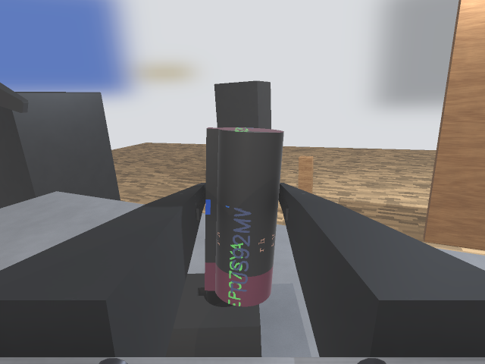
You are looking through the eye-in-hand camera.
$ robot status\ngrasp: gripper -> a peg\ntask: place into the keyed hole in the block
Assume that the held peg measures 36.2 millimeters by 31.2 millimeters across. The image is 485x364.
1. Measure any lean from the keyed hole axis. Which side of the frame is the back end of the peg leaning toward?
Right
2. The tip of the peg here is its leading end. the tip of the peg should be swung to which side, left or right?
right
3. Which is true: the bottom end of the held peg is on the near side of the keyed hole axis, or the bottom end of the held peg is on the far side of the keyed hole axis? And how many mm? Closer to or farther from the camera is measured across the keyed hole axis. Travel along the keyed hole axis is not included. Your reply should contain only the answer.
near side, 35.2 mm
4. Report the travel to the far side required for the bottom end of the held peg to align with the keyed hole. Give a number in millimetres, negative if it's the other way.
35.2
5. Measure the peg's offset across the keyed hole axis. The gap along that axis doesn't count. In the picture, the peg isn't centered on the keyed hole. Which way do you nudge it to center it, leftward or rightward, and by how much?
Leftward, 10.2 mm
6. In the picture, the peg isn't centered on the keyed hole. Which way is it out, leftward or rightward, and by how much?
Rightward, 10.2 mm
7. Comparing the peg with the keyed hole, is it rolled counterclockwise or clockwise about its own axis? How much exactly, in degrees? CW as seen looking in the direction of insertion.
counterclockwise, 1°
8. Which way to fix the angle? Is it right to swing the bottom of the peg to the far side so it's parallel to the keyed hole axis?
yes
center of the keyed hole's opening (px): (226, 290)
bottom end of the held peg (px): (242, 287)
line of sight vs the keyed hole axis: 53°
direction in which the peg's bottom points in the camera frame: [-0.04, 0.97, 0.25]
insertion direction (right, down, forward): [0.05, 0.96, 0.28]
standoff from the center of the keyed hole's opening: 28.3 mm
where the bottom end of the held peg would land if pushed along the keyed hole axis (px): (245, 328)
